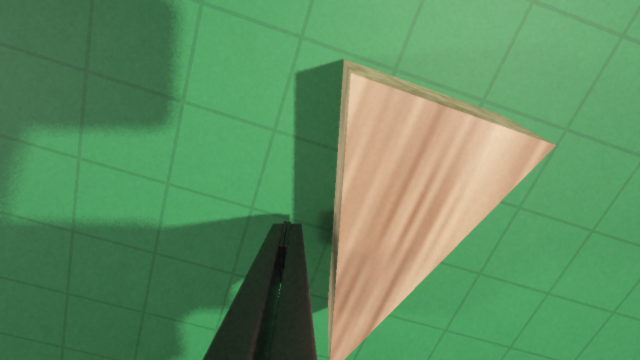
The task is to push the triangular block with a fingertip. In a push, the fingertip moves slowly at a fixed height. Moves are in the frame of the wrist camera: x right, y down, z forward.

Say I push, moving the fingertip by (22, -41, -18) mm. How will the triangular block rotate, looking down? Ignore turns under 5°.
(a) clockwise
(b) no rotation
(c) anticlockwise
a

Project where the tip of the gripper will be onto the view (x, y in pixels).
(355, 113)

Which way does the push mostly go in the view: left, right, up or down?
up

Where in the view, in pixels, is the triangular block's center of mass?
(394, 193)

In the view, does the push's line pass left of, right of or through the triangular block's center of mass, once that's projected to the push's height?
Left of it

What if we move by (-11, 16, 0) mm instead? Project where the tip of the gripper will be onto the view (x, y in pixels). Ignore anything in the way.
(255, 284)

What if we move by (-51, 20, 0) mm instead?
(141, 297)
